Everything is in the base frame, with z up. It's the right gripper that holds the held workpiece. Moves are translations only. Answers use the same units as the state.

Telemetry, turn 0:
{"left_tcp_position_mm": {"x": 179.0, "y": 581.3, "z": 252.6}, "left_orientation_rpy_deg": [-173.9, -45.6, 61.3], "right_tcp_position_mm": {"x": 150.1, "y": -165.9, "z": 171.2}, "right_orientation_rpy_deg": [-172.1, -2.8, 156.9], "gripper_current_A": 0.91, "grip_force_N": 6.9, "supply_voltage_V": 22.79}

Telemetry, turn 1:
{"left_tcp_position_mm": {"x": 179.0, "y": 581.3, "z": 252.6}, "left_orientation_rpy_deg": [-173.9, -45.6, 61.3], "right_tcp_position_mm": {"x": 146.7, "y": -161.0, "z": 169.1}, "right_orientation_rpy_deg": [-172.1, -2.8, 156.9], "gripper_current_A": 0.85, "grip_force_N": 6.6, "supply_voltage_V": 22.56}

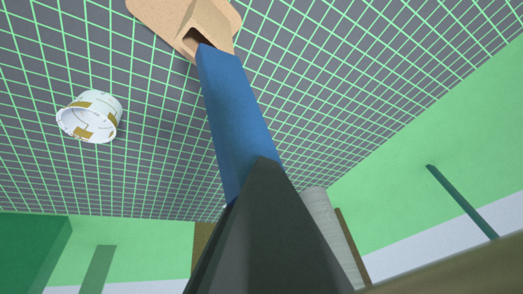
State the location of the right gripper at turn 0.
{"x": 150.1, "y": -165.9, "z": 171.2}

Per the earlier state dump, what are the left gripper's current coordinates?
{"x": 179.0, "y": 581.3, "z": 252.6}

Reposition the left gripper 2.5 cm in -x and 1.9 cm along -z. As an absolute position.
{"x": 154.0, "y": 581.3, "z": 233.6}
